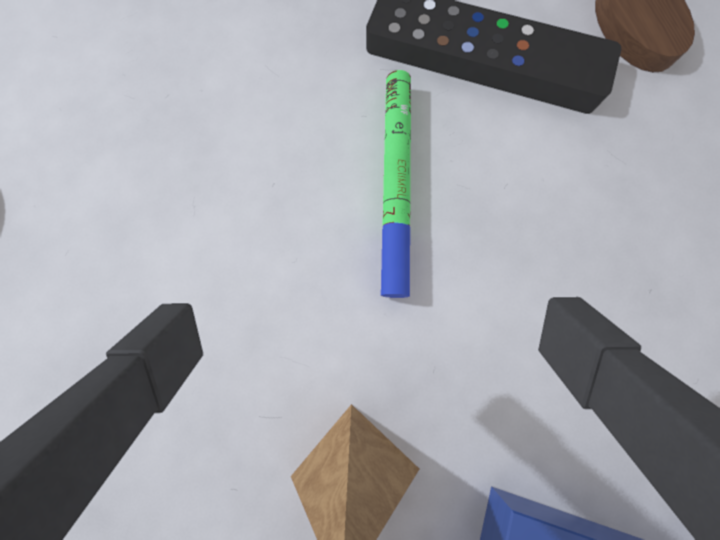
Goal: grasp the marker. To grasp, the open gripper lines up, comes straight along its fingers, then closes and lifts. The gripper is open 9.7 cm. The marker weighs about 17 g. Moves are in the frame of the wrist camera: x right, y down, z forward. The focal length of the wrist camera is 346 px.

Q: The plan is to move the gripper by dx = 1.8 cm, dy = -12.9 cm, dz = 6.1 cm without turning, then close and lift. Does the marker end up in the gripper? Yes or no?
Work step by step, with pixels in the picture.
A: Open fingertips: (300, 27) and (511, 20)
Their height above the table: 6.8 cm
Way in: clear.
Between the pads: nothing. They close 8.3 cm to the side of it.
Answer: No

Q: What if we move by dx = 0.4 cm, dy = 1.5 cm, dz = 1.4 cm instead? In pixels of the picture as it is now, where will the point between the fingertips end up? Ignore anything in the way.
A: (381, 366)

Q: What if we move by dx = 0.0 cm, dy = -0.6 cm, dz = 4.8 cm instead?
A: (365, 294)

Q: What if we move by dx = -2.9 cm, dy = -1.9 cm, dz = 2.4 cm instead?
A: (285, 263)

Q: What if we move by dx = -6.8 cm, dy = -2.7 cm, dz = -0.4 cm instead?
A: (120, 229)

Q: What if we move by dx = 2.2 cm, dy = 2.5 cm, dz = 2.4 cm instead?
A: (429, 386)

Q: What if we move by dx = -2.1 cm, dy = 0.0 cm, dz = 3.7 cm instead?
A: (312, 311)

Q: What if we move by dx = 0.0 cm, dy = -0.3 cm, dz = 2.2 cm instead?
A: (367, 307)

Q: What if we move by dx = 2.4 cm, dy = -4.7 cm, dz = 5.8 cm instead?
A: (417, 202)
